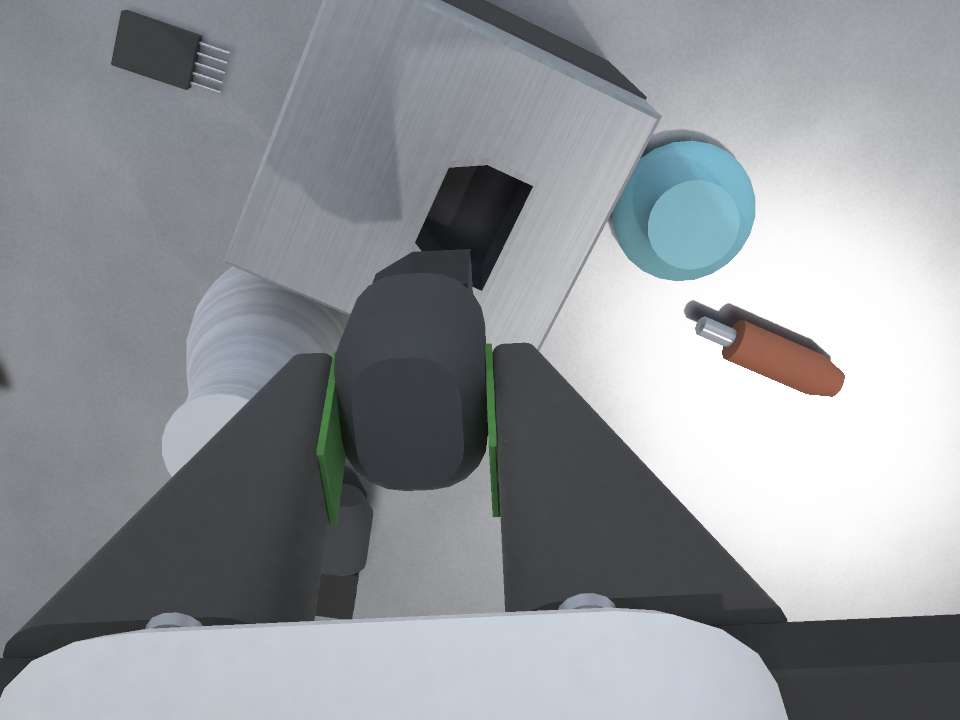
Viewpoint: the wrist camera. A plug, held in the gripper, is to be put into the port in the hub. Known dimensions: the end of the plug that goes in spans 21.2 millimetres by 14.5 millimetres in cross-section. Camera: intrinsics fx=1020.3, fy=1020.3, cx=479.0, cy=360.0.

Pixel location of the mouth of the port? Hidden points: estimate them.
(469,222)
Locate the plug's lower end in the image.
(427,317)
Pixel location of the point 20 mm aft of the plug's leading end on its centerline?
(418,366)
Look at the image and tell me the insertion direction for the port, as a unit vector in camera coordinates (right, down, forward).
[0.00, -0.38, 0.92]
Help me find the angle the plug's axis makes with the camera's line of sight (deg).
19.9
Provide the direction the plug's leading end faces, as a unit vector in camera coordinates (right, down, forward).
[0.01, -0.38, 0.93]
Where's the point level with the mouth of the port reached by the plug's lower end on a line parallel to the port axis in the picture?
(435,255)
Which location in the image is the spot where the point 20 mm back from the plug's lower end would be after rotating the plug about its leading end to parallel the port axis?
(420,368)
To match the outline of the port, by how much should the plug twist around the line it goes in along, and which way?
Clockwise, 27.8°.
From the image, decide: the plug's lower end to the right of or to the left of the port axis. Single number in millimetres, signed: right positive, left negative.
-5.8
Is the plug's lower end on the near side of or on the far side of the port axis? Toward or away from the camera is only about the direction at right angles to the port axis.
far side
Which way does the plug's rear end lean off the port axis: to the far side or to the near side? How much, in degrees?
0.4° to the near side
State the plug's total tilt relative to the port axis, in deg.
0.9
